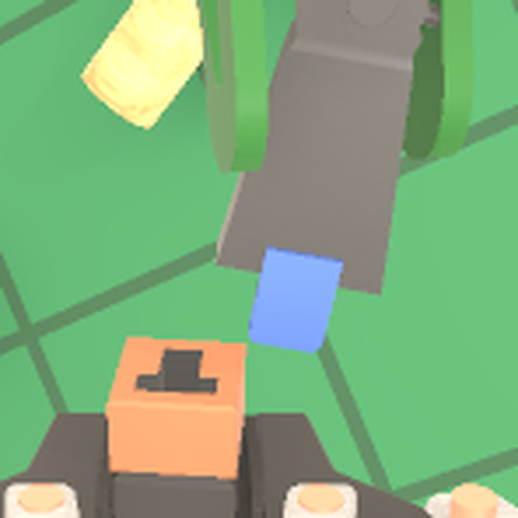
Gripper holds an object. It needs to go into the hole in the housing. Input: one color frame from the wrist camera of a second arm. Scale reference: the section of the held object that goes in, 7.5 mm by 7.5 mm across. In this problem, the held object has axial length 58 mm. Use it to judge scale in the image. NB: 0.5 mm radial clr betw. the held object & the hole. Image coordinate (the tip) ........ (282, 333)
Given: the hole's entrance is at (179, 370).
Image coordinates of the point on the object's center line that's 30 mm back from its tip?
(348, 52)
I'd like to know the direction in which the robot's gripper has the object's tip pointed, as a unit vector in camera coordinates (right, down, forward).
[-0.17, 0.86, 0.49]
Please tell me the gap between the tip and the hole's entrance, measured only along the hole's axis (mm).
5.0 mm
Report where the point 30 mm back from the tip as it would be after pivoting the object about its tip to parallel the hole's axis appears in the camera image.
(293, 50)
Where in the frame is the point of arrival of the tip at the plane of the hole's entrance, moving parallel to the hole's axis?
(280, 373)
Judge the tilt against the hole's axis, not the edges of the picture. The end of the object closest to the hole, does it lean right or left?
It leans left.
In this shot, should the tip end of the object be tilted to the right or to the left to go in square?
It should be tilted to the right.
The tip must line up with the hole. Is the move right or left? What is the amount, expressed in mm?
left, 10.8 mm
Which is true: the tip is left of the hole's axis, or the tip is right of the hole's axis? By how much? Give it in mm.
right, 10.8 mm
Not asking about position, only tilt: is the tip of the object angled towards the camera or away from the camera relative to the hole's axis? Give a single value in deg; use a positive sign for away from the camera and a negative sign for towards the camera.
-2
